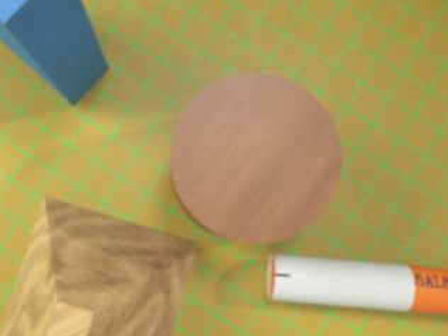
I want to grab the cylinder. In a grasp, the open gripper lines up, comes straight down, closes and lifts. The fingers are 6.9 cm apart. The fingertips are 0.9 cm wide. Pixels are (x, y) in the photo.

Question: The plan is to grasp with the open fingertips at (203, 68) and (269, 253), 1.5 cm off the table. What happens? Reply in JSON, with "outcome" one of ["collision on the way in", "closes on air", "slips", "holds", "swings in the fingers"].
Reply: {"outcome": "holds"}
